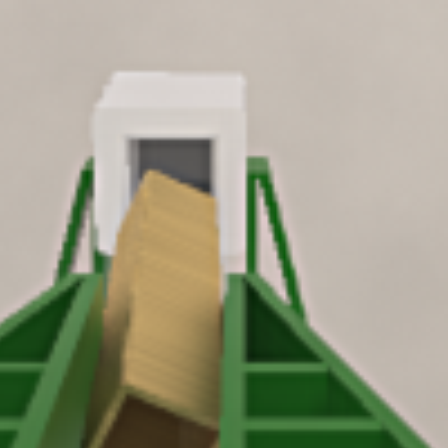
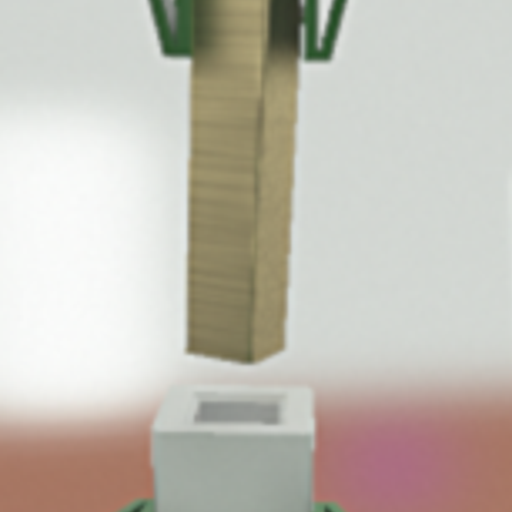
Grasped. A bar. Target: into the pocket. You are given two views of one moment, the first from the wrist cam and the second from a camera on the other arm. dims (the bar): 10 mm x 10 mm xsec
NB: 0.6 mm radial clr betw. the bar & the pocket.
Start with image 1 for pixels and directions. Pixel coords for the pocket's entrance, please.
(170, 182)
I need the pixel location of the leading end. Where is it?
(167, 217)
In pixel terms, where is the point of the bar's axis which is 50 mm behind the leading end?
(157, 381)
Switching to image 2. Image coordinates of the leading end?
(235, 351)
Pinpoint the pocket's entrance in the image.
(237, 407)
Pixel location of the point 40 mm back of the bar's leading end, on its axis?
(247, 20)
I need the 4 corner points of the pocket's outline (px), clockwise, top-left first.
(199, 394), (279, 395), (278, 421), (190, 420)
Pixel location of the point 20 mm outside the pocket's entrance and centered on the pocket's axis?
(237, 259)
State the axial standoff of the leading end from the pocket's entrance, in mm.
8.4 mm
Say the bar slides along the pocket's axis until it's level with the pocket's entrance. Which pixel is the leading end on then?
(235, 412)
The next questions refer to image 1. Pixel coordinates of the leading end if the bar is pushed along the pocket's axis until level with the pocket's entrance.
(170, 199)
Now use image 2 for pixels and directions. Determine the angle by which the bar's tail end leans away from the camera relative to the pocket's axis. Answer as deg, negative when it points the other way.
0
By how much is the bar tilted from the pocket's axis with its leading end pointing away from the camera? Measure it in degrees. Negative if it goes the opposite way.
0
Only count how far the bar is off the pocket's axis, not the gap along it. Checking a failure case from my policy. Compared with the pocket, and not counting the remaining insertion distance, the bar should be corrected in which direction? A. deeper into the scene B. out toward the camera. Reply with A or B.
A
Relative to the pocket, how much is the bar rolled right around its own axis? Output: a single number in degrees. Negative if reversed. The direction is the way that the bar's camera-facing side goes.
-26
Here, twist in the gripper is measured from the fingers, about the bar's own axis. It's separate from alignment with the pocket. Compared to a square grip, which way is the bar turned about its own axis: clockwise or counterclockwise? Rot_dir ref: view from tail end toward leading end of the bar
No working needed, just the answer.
Clockwise
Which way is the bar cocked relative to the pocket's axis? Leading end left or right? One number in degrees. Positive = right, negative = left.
-2
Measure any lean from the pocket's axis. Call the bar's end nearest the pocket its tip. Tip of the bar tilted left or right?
Left
